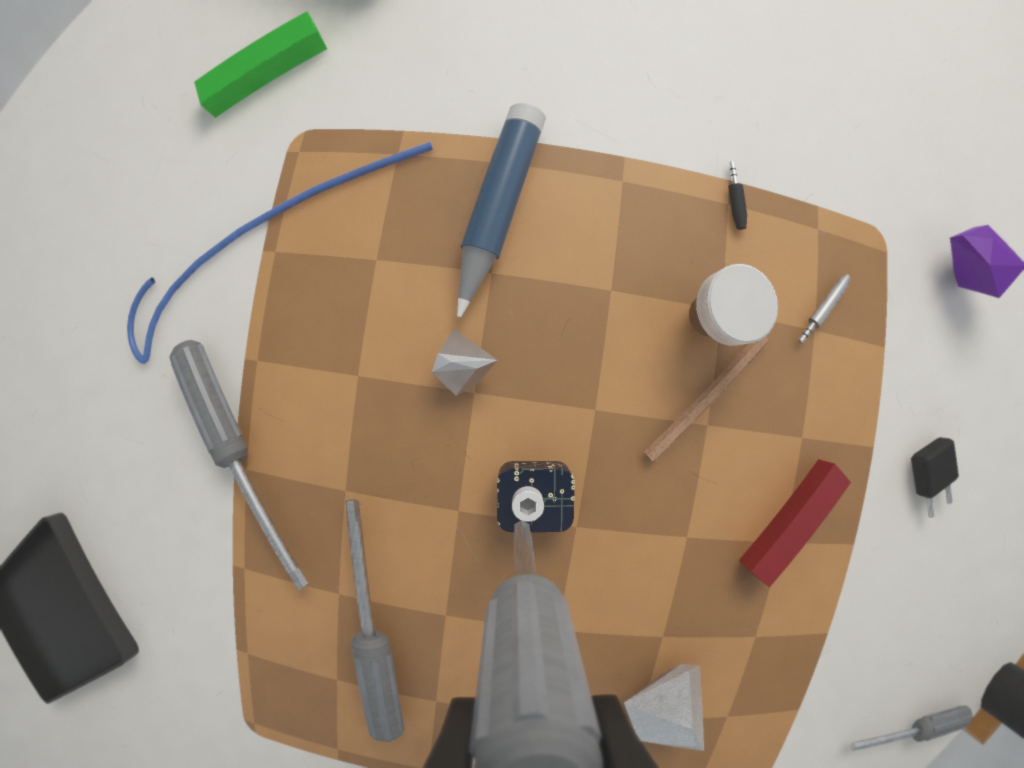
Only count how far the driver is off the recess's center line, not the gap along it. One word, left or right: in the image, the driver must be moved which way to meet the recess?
right

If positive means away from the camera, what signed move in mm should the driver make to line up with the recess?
-7.2 mm
